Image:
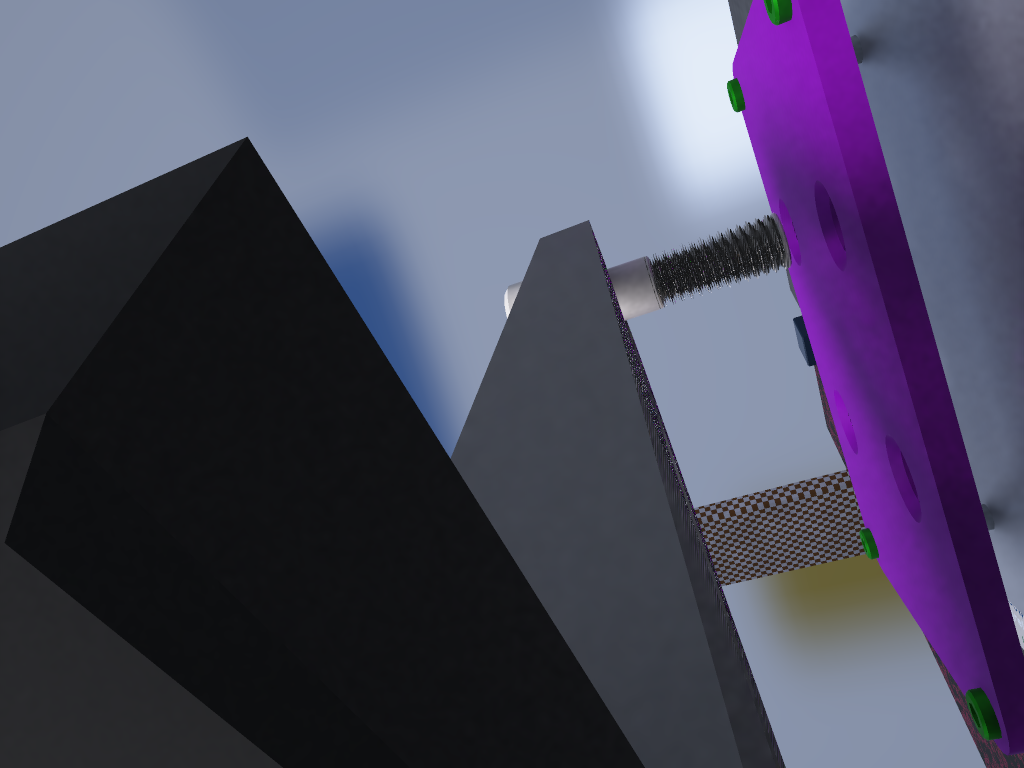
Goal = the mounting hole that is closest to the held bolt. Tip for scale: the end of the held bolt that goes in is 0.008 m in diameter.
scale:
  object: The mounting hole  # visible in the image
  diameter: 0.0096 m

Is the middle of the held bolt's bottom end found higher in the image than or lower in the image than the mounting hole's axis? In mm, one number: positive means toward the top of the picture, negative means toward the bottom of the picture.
0.3
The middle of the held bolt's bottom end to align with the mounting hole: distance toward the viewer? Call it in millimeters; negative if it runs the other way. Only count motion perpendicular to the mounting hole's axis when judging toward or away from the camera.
-0.4
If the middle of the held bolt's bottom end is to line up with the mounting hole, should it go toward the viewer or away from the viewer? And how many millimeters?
away, 0.4 mm
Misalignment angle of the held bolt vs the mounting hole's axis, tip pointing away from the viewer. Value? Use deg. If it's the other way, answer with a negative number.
0
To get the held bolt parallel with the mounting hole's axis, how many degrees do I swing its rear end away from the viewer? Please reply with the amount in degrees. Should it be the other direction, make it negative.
0
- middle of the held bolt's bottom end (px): (783, 239)
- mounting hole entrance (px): (829, 226)
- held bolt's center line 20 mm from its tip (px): (638, 287)
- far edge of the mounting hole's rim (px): (823, 228)
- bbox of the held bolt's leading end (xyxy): [774, 212, 792, 266]
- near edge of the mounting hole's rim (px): (837, 224)
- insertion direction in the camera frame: [0.93, -0.29, -0.25]
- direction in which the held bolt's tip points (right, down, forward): [0.93, -0.29, -0.25]
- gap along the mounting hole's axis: 6.1 mm
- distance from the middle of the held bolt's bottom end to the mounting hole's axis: 0.5 mm
